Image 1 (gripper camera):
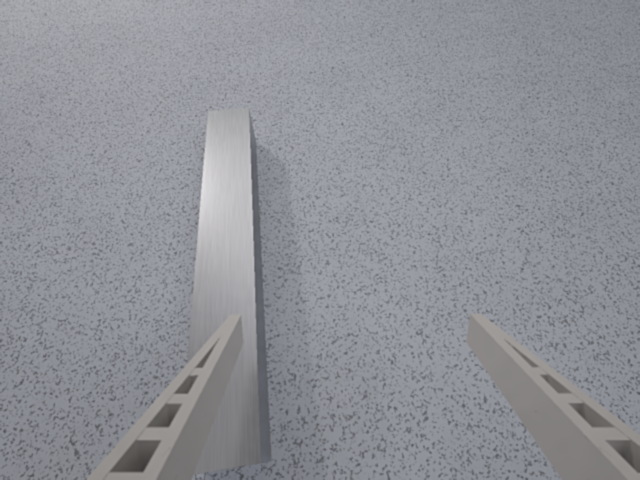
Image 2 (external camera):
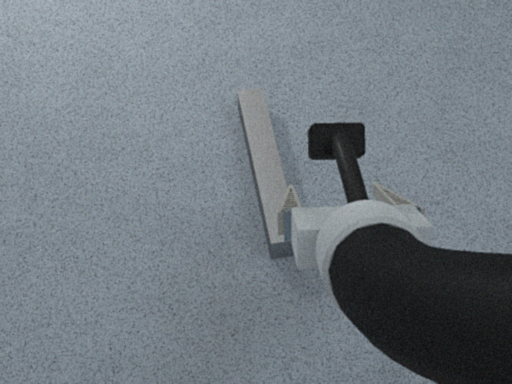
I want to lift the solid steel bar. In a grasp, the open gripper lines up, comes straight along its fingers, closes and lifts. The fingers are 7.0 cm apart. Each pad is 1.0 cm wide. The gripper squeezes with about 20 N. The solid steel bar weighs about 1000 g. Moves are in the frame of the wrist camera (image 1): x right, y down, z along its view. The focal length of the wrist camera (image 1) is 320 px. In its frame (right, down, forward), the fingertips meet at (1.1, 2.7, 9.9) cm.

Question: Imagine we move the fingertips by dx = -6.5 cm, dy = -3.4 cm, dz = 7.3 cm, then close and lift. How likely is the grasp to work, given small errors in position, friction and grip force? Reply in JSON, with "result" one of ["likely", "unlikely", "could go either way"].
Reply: {"result": "likely"}

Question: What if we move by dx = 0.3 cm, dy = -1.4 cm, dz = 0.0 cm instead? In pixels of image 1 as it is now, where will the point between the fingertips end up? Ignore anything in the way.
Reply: (364, 282)

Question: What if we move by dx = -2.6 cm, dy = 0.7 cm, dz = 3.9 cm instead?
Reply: (285, 319)

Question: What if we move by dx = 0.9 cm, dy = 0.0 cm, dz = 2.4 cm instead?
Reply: (372, 311)

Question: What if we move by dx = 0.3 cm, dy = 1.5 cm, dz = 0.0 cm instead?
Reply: (364, 377)
